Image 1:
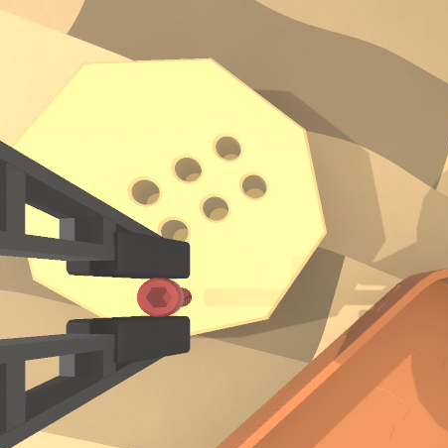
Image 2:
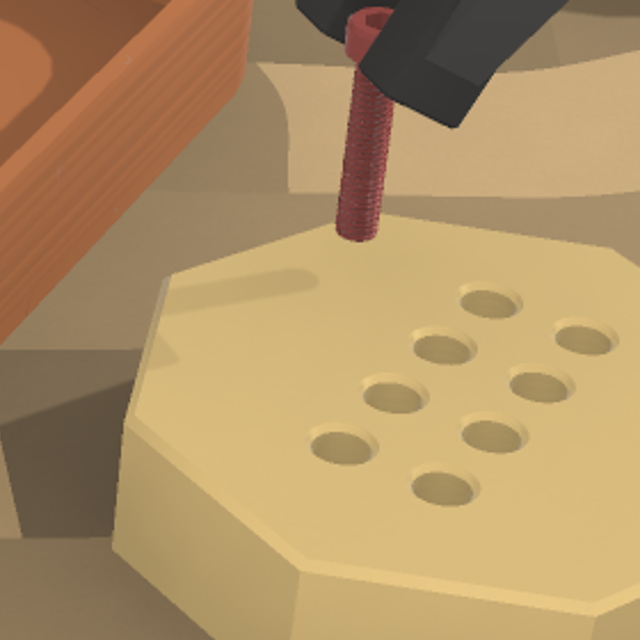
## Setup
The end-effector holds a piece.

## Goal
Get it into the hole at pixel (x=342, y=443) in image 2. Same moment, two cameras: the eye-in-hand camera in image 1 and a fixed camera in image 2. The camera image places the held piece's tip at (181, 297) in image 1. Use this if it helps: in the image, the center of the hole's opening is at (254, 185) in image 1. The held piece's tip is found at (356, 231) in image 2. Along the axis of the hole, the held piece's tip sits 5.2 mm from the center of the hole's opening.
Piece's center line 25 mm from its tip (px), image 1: (160, 297)
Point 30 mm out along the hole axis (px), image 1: (251, 150)
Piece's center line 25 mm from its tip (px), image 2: (381, 34)
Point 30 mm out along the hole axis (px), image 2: (378, 197)
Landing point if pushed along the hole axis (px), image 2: (350, 270)
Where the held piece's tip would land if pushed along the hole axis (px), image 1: (185, 297)
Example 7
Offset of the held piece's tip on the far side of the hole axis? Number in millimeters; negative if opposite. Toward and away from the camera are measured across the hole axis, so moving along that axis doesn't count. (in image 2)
35.4
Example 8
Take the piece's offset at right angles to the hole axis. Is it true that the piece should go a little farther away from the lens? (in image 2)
No
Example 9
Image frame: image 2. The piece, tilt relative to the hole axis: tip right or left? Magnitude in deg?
Right, 1 degree
